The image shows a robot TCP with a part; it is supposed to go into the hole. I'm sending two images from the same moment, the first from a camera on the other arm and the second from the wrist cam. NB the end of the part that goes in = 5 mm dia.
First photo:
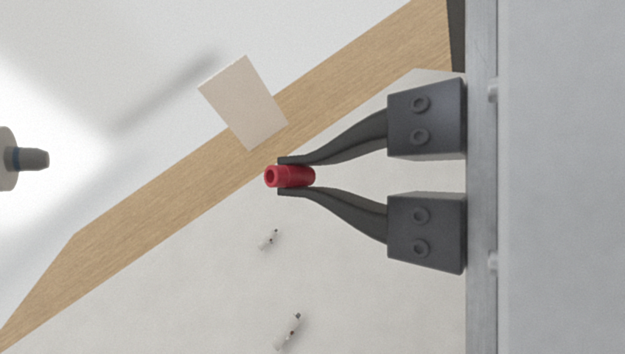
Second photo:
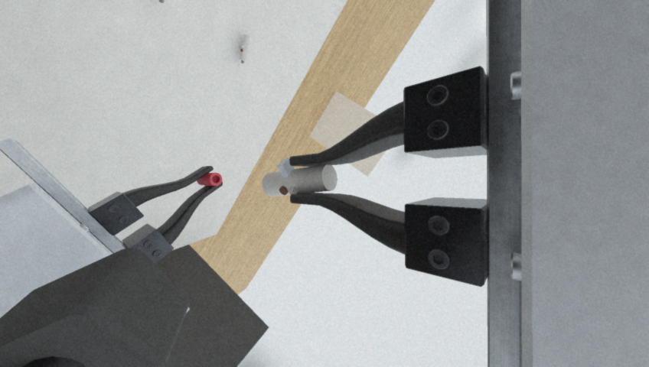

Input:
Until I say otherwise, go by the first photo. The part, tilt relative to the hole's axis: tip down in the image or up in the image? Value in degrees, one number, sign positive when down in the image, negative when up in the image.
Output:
-1
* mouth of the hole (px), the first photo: (270, 176)
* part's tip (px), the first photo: (48, 159)
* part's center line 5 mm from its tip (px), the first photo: (9, 159)
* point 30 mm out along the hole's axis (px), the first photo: (193, 176)
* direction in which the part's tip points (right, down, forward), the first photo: [0.77, -0.02, 0.64]
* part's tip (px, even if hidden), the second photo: (265, 185)
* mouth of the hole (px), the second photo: (216, 179)
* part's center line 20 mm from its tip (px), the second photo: (292, 182)
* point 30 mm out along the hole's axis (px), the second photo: (237, 178)
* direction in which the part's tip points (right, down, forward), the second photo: [-0.78, 0.09, 0.62]
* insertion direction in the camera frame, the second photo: [-0.73, 0.00, 0.68]
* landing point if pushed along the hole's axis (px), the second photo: (216, 184)
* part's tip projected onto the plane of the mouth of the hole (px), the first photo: (273, 167)
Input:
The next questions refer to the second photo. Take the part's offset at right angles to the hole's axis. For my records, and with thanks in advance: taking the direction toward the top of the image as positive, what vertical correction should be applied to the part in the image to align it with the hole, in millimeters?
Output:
+4.1 mm
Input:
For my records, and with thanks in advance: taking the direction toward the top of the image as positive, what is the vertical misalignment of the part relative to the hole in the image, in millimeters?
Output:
-4.1 mm
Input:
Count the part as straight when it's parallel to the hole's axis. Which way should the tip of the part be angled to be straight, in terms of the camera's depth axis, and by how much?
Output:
Away from the camera, 5°
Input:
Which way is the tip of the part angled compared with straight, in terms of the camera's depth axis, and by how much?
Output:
Toward the camera, 5°
